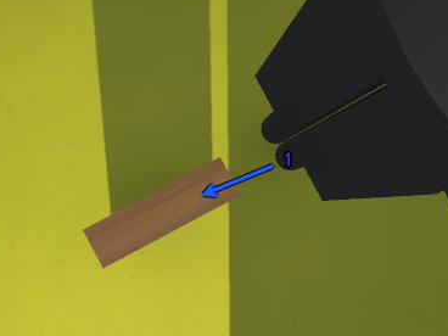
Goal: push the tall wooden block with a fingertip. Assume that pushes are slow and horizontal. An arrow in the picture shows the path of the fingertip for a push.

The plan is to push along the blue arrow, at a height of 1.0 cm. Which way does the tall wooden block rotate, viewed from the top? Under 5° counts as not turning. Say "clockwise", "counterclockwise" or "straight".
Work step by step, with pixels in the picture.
The push goes from (271, 166) to (204, 194).
In the picture, it goes mostly left.
The center of mass is at (162, 212).
The push's line passes through the center of mass.
Pushing left, through the center of mass, slides it with almost no turn.
Answer: straight
